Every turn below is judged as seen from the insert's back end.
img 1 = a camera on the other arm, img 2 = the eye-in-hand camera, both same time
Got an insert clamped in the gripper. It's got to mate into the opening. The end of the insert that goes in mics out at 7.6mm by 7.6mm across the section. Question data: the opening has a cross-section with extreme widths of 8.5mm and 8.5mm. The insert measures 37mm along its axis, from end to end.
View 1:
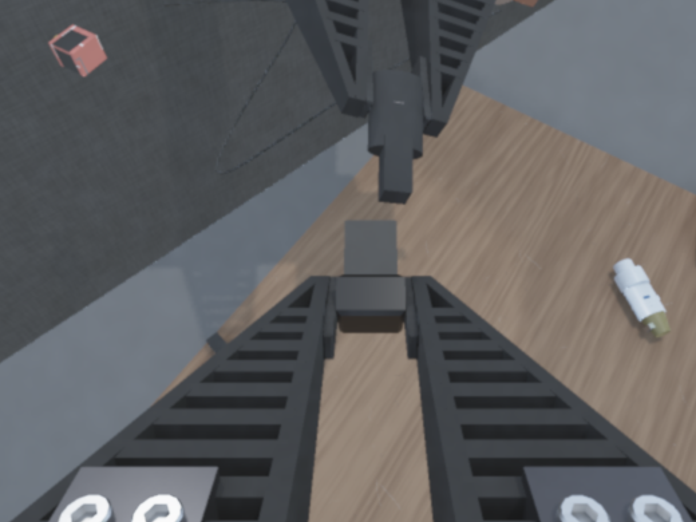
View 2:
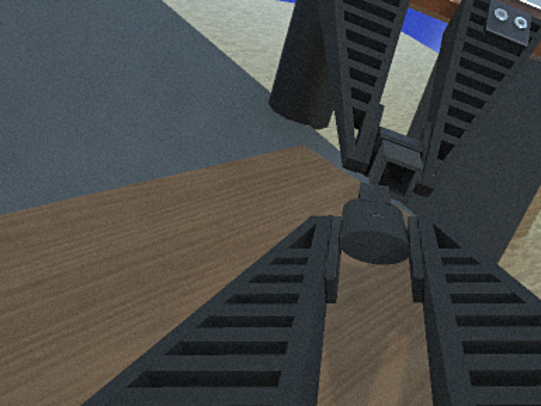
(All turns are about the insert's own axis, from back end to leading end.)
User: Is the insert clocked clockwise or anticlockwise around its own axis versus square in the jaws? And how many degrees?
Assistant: 10° clockwise
